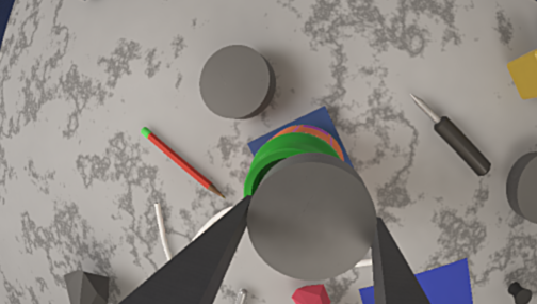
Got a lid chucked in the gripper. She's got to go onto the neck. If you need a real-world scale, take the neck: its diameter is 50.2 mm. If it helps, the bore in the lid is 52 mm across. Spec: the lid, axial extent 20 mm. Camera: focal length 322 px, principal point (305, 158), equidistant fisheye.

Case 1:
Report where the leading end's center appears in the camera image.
(312, 208)
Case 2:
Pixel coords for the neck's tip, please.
(290, 197)
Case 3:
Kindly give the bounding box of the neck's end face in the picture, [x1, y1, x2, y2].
[245, 150, 338, 240]
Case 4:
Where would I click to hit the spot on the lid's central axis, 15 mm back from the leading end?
(311, 221)
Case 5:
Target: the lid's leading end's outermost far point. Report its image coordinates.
(297, 257)
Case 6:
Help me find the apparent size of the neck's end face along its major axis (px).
94 px
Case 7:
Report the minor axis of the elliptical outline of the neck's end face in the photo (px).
88 px
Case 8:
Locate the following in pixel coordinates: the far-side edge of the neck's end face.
(279, 237)
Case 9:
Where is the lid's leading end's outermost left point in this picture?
(256, 193)
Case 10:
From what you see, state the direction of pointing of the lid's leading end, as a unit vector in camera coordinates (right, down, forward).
[0.04, -0.21, 0.98]
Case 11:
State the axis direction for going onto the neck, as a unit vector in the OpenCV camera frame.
[0.08, -0.21, 0.98]
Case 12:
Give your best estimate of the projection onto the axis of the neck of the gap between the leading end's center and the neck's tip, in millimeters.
10.7 mm
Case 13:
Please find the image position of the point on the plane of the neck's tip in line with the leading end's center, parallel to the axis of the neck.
(313, 201)
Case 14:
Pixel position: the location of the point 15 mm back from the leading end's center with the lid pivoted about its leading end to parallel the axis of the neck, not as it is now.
(310, 221)
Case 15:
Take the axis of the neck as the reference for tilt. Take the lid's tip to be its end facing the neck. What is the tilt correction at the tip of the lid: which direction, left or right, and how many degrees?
Right, 3°
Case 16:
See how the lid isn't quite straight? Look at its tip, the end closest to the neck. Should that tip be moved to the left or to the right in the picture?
Right
